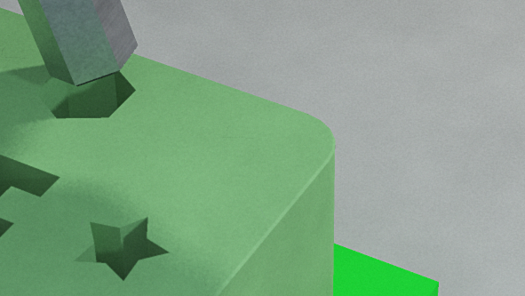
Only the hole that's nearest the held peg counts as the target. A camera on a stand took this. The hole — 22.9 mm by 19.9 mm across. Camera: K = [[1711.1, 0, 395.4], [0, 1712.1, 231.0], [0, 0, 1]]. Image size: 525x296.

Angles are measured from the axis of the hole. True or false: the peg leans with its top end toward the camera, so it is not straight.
False

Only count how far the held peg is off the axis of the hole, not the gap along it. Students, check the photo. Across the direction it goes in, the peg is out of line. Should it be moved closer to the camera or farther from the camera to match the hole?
Closer

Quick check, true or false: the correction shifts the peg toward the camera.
True

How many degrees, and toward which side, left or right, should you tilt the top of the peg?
15 degrees, right

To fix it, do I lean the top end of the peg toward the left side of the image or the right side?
Right side

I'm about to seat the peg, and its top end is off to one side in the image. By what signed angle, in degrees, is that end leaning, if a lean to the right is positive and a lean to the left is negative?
-15°

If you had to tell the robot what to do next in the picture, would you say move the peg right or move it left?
I'd say move it left.

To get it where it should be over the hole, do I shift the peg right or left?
left

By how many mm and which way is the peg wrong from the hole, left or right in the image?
2.8 mm right

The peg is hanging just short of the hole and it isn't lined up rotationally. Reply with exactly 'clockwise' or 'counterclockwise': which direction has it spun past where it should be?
counterclockwise

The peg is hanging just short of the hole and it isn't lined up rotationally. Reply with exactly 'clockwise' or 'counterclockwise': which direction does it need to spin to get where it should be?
clockwise
